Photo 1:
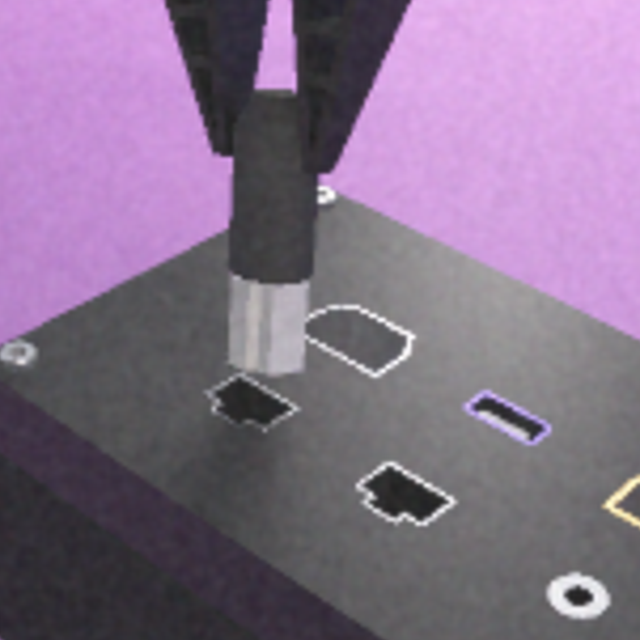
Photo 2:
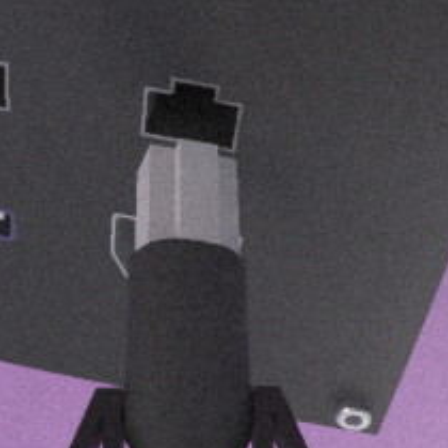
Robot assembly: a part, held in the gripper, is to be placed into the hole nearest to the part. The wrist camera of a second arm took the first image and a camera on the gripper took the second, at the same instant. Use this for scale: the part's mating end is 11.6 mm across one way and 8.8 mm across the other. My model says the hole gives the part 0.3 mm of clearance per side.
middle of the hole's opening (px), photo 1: (251, 401)
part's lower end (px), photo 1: (264, 364)
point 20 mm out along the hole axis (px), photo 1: (254, 297)
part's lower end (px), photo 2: (186, 165)
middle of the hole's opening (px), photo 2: (190, 119)
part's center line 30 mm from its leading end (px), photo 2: (187, 374)
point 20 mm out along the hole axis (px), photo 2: (162, 217)
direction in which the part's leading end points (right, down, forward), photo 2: [-0.01, -0.84, 0.54]
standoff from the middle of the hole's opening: 5.2 mm
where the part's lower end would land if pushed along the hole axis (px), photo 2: (193, 141)
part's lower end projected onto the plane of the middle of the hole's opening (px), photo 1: (264, 390)
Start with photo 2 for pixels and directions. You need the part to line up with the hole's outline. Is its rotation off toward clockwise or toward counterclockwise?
It's off toward clockwise.
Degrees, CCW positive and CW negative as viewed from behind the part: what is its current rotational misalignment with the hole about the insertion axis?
-13°
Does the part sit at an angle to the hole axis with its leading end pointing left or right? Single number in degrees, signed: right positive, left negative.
-13
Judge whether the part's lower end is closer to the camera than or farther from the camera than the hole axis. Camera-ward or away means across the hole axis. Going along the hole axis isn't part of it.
farther
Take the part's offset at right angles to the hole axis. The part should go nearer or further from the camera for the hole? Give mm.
Nearer, 3.5 mm.
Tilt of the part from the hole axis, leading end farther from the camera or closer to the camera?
closer
